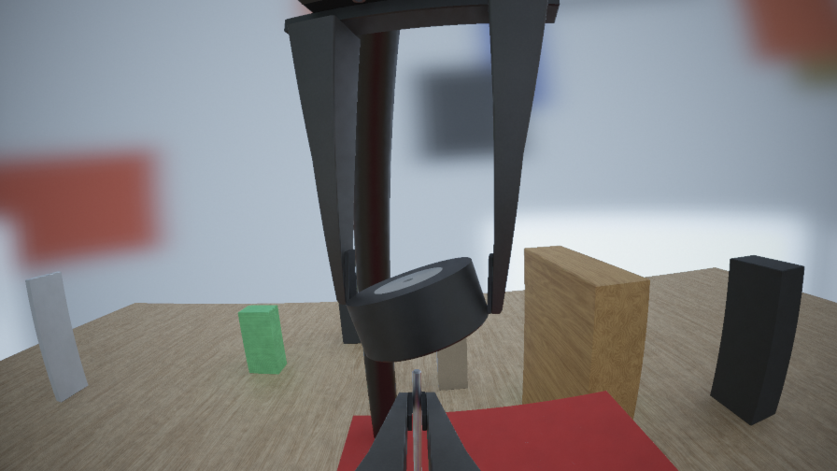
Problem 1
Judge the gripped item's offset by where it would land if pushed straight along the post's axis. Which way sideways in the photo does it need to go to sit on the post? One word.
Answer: left
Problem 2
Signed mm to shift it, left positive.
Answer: 4 mm
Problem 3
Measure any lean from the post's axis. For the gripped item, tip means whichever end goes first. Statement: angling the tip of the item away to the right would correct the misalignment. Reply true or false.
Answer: false
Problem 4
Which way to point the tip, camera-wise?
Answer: Away from the camera.
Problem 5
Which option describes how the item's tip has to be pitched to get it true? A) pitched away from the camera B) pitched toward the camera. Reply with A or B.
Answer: A
